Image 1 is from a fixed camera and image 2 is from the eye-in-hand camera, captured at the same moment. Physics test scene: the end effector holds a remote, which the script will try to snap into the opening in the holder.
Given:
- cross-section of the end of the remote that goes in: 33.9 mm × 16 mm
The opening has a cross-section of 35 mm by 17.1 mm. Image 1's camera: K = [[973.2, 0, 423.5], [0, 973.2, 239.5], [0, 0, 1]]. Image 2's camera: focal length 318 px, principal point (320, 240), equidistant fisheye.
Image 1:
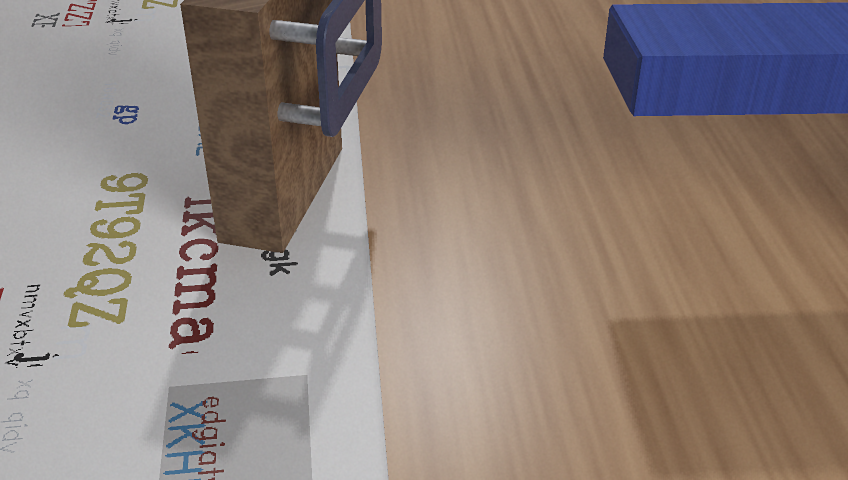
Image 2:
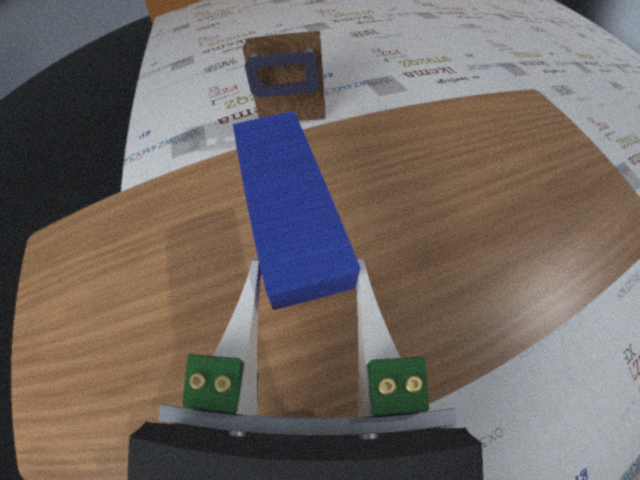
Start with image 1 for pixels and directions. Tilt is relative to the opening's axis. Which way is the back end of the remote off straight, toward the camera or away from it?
Away from the camera, by 15°.
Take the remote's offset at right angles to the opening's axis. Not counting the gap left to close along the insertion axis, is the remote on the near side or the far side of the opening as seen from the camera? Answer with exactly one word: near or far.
near
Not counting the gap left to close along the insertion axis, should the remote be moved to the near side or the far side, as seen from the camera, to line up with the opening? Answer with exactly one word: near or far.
far
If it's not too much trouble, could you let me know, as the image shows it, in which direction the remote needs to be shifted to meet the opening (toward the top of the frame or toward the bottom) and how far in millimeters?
Toward the bottom of the frame, 4.0 mm
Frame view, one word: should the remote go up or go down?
down
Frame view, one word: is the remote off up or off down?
up
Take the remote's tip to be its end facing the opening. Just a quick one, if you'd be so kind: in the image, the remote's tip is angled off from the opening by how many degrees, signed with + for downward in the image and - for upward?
+7°
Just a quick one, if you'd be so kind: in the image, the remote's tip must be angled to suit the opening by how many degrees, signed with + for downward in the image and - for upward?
-7°
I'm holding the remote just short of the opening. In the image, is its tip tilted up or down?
Down
